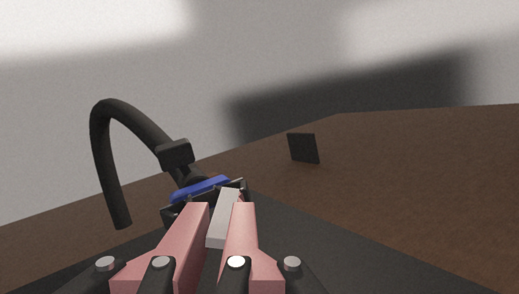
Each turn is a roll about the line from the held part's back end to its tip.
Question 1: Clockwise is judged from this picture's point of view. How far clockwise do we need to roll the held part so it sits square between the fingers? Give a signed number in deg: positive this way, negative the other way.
-7.8
